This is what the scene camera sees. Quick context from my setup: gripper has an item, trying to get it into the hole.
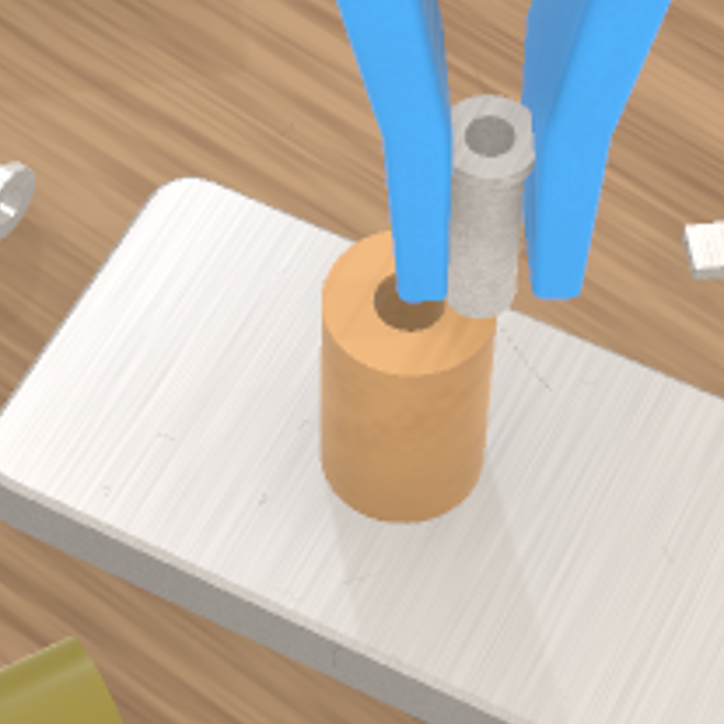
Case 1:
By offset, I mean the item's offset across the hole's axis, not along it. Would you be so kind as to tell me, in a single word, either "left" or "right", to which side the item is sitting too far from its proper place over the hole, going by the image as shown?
right
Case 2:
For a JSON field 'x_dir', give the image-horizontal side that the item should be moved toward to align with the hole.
left
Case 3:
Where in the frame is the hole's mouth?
(409, 300)
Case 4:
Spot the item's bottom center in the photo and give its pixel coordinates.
(479, 288)
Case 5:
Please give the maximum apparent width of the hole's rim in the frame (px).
73 px
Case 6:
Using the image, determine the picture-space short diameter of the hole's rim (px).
60 px
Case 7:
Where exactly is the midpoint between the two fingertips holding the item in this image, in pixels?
(483, 229)
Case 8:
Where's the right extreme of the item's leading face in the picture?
(515, 291)
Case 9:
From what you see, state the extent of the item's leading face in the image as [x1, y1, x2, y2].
[443, 259, 515, 318]
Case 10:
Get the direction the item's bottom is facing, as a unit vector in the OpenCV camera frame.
[-0.02, 0.62, 0.78]
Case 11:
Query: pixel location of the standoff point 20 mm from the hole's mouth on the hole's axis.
(415, 200)
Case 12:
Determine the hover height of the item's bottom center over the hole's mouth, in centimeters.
0.27 cm
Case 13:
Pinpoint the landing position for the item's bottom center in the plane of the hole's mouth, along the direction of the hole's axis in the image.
(478, 301)
